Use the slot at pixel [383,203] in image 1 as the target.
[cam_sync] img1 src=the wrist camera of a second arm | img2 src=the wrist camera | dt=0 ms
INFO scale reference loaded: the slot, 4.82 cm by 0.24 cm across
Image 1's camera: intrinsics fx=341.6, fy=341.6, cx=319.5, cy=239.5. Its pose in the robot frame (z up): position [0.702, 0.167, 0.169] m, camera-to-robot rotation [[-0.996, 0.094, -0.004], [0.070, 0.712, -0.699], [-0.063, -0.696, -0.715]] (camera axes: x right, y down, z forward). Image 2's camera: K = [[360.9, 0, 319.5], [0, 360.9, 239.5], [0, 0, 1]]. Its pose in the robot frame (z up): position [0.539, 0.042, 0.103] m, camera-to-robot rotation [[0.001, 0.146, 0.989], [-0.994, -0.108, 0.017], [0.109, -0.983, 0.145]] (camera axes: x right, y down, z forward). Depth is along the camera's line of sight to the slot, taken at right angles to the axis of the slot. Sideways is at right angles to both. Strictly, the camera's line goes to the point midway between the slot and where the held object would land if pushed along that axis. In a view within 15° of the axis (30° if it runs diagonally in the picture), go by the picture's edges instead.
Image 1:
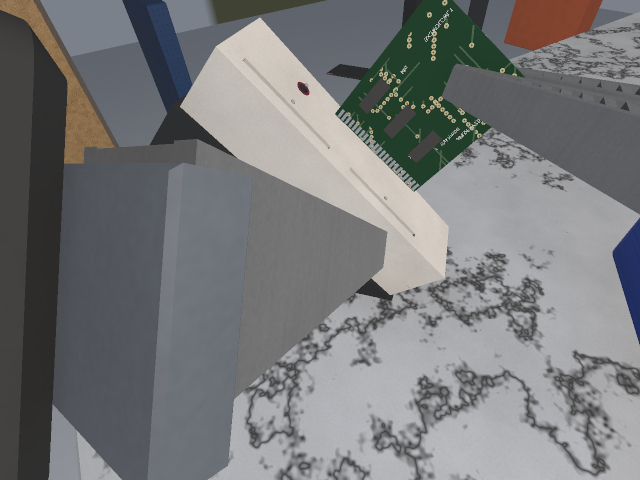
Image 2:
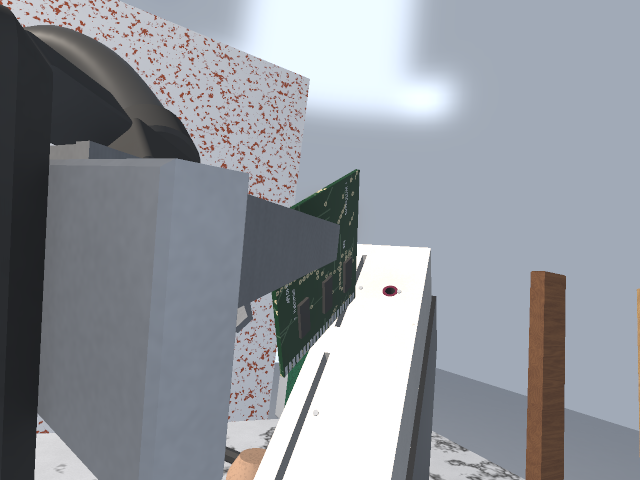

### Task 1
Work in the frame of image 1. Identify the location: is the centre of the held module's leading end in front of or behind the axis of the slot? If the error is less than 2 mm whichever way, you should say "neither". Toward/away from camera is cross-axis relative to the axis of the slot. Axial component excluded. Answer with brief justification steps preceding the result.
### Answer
Image 1: leading end at (375, 153), slot at (383, 203)
Image 2: leading end at (322, 332), slot at (305, 410)
Let g be the gap along the axis, d the offset away from image 1's camera, and s the offset downward in image 1
s ≈ -21.4 mm
In image 1 it looks 7.0 mm out along the axis: 0.86 g + 0.5 d + 0.04 s = 7.0
In image 2 it looks 21.1 mm out along the axis: 0.54 g - 0.76 d - 0.36 s = 21.1
Solving: g = 13.7 mm, d = -7.9 mm
Answer: in front
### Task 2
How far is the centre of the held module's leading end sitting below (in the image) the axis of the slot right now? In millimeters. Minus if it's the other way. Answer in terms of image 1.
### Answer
-21.4
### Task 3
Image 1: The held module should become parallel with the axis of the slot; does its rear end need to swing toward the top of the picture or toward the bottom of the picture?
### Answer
down
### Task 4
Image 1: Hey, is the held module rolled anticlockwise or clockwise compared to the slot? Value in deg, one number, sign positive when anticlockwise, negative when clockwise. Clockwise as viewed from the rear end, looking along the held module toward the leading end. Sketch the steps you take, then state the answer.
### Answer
Across its leading end, its midline runs from (336, 114) to (413, 190)
Matched to the slot, that would run from (332, 118) to (414, 185)
So it's rolled about 13° clockwise
Answer: -13
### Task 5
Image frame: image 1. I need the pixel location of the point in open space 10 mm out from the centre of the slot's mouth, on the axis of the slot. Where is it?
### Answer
(400, 194)
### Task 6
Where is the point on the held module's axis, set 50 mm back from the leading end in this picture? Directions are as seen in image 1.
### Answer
(474, 50)
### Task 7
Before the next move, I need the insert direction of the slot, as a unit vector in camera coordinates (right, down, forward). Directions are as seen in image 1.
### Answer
[-0.65, 0.36, 0.68]
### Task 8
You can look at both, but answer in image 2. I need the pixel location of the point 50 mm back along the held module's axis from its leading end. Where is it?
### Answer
(319, 206)
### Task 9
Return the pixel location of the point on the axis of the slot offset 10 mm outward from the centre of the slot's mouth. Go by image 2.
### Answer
(298, 393)
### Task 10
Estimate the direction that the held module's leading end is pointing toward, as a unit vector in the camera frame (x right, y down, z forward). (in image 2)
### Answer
[0.02, 0.87, 0.49]
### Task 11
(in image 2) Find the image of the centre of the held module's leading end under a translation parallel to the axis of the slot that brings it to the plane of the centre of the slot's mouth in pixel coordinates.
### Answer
(329, 355)
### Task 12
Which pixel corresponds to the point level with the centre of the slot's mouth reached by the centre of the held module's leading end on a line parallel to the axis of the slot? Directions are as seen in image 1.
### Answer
(352, 168)
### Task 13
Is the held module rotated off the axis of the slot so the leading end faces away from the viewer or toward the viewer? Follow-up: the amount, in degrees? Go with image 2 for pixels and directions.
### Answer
toward, 3 deg
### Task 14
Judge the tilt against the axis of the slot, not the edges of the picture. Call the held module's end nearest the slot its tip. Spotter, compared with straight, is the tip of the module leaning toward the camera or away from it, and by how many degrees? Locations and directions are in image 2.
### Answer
Toward the camera, 3°
